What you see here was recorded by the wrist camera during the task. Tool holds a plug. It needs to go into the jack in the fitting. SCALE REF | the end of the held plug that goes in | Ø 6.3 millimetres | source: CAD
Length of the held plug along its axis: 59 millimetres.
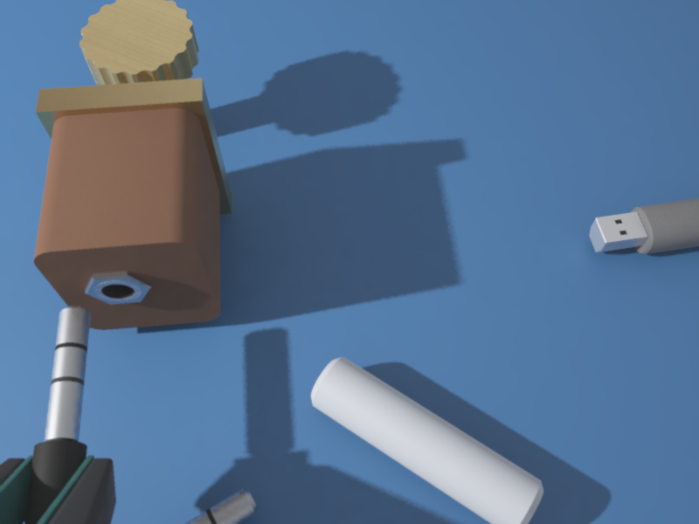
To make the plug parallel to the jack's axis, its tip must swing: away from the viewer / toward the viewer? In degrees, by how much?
0°

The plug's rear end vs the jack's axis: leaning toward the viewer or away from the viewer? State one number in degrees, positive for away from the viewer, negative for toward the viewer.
0
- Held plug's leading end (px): (75, 310)
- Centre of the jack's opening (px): (118, 291)
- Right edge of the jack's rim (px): (134, 292)
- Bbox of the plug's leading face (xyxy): [64, 305, 86, 314]
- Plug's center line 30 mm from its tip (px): (61, 446)
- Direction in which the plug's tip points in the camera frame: [-0.10, -0.87, 0.49]
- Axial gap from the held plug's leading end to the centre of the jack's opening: 4.0 mm
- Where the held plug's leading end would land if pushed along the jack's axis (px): (77, 293)
